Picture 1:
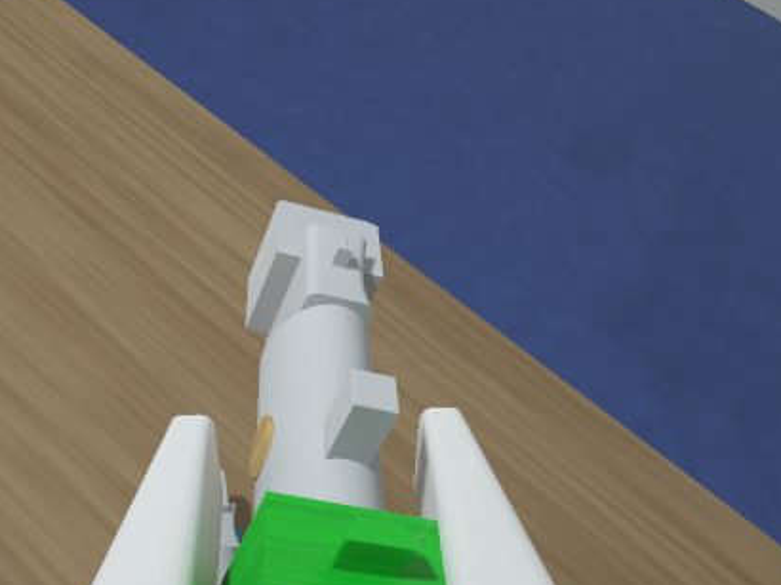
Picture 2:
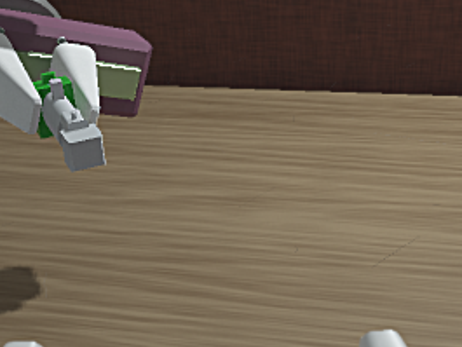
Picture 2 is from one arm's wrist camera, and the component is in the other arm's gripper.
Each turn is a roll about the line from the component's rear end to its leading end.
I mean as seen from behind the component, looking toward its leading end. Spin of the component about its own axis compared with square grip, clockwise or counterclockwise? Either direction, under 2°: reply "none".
Clockwise
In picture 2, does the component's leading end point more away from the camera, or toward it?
Toward
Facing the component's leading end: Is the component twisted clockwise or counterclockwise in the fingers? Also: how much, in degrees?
Counterclockwise, 19°
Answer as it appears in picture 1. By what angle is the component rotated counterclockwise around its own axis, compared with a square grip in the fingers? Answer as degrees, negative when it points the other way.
-19
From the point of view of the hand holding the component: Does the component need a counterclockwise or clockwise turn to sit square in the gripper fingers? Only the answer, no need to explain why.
Counterclockwise
